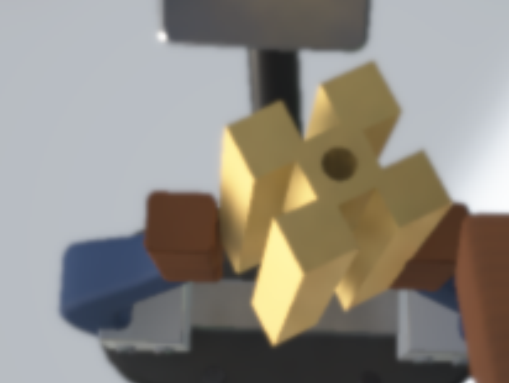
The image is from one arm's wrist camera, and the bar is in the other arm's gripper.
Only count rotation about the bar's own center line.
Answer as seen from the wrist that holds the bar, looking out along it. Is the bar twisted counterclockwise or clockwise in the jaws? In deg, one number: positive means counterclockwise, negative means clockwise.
-29
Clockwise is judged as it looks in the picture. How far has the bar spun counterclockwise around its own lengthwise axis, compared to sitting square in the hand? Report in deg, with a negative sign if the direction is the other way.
29
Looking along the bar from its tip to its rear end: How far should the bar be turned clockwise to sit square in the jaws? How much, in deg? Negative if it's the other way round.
29
